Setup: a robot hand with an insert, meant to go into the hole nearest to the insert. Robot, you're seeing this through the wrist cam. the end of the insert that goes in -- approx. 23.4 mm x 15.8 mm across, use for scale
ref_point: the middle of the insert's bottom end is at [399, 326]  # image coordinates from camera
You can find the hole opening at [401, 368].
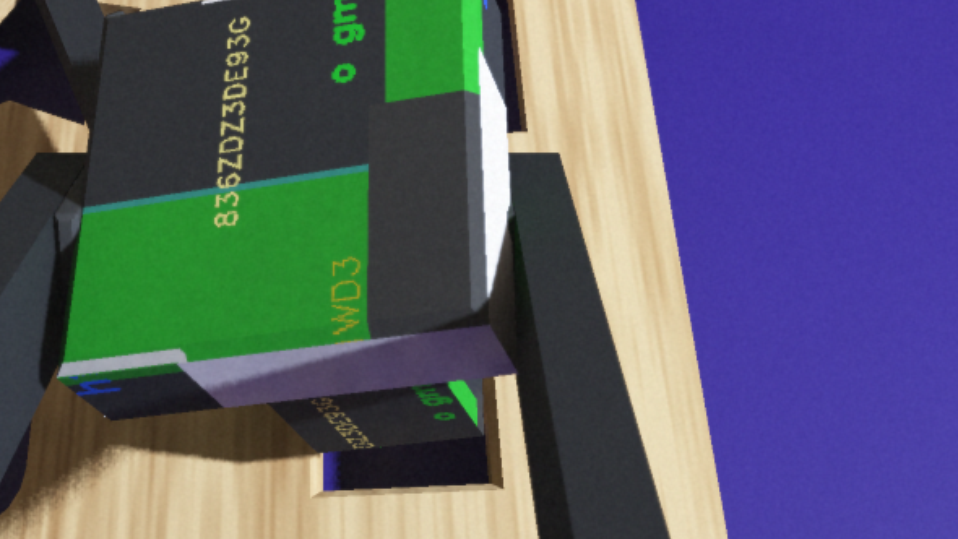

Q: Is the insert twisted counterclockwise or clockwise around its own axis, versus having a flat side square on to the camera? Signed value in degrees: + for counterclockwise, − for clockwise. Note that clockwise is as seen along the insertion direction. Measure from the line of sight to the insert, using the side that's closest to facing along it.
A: -32

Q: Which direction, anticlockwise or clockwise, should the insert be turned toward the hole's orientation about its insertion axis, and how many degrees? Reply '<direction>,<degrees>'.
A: anticlockwise,3

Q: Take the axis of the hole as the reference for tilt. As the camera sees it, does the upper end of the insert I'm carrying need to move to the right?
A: Yes

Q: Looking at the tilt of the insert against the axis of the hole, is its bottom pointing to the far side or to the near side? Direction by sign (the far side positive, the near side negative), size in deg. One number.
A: 3

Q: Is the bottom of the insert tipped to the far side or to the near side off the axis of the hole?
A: far side

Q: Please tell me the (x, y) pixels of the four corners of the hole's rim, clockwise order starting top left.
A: [318, 266], [475, 260], [492, 480], [320, 487]

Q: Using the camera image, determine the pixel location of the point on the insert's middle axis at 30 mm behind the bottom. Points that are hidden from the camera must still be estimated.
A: [292, 177]

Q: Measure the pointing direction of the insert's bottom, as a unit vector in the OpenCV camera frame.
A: [0.28, 0.52, 0.81]

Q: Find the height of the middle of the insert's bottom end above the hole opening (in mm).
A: 9.2 mm

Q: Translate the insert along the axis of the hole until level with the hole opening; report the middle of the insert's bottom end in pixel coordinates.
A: [400, 368]
